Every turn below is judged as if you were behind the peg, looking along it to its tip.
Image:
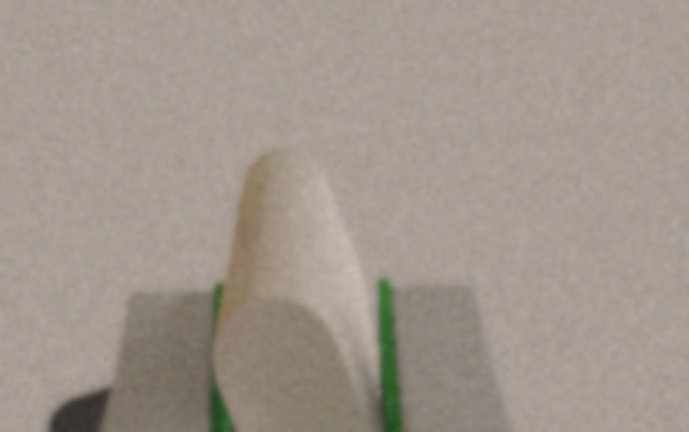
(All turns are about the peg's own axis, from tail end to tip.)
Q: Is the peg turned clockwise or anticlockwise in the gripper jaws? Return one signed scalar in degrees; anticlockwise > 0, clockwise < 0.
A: 20
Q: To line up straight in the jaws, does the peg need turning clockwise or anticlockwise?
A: clockwise
